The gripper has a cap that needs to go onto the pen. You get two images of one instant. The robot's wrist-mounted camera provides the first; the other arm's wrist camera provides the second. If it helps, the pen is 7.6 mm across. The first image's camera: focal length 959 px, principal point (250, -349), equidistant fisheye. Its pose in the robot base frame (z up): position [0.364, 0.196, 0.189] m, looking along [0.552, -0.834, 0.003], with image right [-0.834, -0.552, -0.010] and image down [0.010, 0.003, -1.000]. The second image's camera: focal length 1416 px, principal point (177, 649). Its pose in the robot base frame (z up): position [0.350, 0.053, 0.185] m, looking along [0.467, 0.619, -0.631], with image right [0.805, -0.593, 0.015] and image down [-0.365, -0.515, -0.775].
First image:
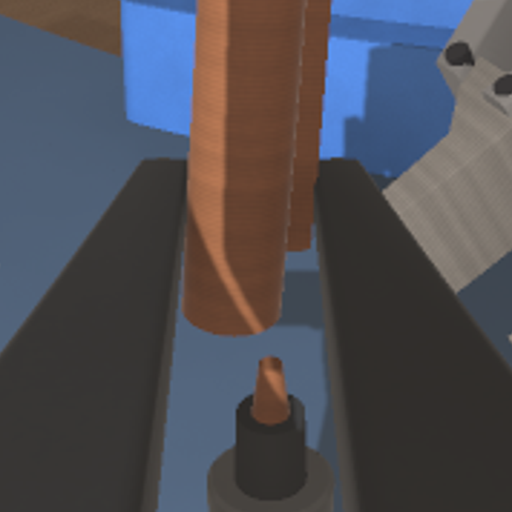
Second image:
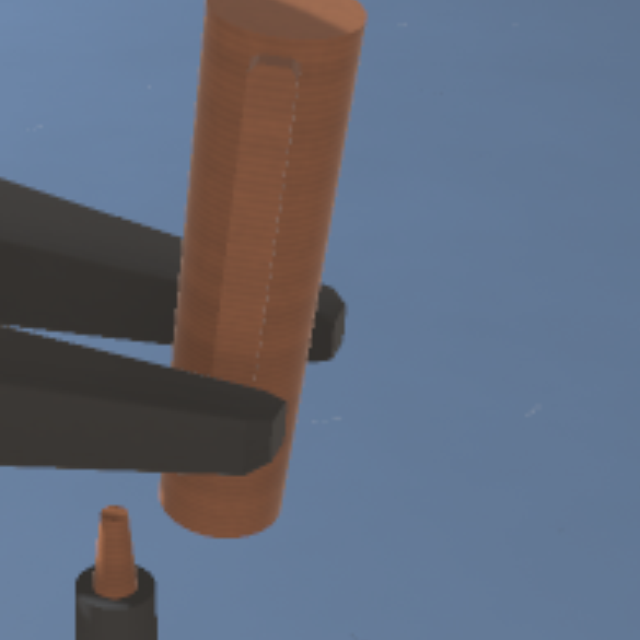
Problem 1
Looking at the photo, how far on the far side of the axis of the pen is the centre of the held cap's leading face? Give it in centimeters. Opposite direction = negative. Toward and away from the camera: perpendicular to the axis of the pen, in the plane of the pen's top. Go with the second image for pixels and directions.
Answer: 0.10

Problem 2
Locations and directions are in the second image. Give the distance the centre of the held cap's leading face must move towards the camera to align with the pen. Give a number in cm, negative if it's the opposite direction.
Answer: 0.10

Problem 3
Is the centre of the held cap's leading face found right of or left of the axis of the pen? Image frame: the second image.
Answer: right

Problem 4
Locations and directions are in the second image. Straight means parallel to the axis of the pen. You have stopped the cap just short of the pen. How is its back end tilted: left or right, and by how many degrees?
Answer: Right, 4°

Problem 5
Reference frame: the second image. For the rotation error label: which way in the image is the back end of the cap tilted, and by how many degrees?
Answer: Right, 4°

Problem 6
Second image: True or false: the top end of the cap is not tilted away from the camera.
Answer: True

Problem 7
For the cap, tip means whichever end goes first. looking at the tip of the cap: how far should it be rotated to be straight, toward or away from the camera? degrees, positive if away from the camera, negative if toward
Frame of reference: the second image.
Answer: -6°

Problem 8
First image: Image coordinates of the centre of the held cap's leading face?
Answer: (230, 312)

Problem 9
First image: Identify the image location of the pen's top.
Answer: (270, 363)

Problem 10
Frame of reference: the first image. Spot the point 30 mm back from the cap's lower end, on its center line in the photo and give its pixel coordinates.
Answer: (248, 51)

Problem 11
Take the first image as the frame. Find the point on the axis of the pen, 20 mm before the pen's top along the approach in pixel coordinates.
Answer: (270, 202)

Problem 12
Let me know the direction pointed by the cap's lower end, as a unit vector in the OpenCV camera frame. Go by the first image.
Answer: [-0.06, 0.99, -0.10]

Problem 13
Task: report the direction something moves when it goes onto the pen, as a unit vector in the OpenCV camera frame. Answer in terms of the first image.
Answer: [0.01, 1.00, 0.00]

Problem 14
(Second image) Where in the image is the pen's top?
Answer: (114, 513)

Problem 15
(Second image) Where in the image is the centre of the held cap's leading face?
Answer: (220, 501)

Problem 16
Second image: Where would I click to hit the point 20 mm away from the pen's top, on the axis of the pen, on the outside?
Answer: (110, 282)

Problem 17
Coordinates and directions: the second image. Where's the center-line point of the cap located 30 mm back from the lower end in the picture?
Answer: (267, 150)

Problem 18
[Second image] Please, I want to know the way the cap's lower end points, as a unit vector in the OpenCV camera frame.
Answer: [-0.08, 0.71, 0.70]

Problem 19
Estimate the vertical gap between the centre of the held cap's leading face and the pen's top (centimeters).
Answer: 0.07 cm

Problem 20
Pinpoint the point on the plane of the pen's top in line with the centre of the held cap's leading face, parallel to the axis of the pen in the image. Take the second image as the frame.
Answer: (219, 507)

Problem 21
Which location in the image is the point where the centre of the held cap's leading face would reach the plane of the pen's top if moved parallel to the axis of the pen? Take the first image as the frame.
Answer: (231, 316)
